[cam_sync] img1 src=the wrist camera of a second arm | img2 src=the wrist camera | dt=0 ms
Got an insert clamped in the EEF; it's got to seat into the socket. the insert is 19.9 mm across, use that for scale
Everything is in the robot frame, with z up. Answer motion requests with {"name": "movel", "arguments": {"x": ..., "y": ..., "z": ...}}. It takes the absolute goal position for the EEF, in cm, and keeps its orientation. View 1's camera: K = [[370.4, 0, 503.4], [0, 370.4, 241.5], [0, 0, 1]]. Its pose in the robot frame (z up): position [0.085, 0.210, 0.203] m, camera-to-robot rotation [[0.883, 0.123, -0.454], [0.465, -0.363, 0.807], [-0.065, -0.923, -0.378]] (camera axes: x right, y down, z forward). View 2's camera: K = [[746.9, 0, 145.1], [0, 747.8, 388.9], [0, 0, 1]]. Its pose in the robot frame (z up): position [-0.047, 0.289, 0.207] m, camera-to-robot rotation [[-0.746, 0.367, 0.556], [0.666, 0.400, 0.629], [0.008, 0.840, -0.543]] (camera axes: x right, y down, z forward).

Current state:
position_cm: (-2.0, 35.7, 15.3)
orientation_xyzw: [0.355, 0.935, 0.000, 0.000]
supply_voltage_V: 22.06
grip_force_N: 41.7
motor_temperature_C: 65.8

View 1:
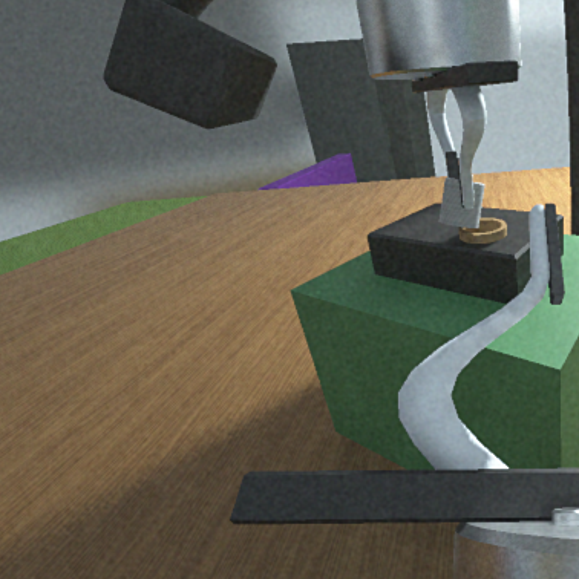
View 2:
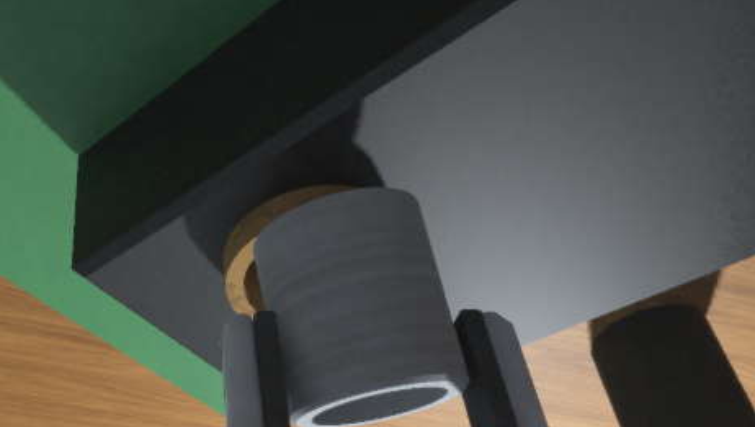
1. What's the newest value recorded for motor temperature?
65.8 C
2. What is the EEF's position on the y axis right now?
35.7 cm
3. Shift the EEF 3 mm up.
{"name": "movel", "arguments": {"x": -2.0, "y": 35.7, "z": 15.6}}
